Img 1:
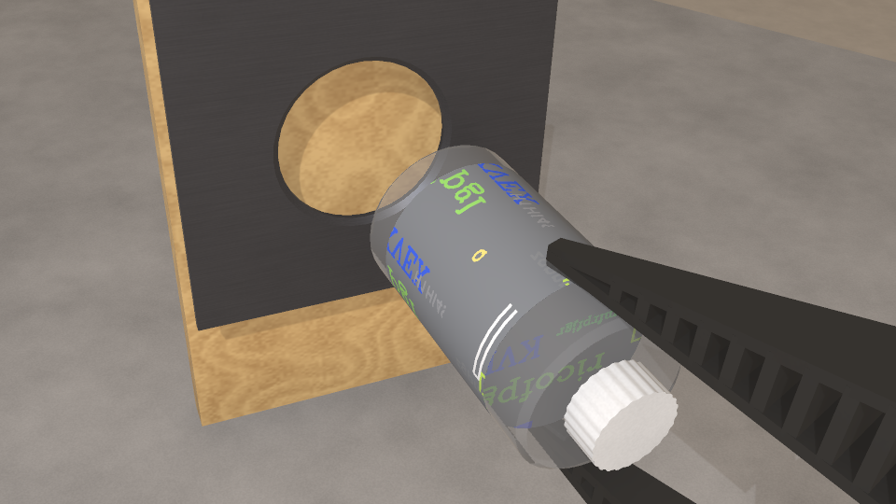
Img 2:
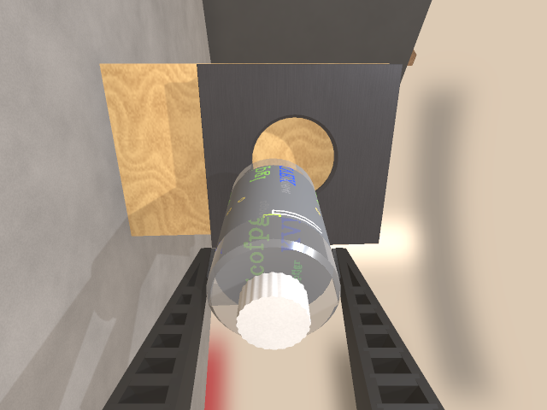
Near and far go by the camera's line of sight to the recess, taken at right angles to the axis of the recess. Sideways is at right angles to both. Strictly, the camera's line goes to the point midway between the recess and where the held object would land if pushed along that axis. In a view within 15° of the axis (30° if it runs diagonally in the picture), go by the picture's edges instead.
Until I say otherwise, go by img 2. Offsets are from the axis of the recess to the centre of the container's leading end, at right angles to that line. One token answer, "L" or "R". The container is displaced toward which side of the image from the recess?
L
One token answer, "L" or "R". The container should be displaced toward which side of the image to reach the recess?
R
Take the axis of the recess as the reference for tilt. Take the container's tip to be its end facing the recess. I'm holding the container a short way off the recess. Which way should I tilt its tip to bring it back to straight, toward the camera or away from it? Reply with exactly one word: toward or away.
away
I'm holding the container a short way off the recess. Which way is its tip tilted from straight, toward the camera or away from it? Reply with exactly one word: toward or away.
toward
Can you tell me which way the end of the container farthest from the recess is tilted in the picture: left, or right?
Left
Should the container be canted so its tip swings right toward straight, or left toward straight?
Left
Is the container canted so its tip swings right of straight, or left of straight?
Right
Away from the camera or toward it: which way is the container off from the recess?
away
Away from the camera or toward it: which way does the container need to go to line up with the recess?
toward
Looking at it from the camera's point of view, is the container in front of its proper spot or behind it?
behind
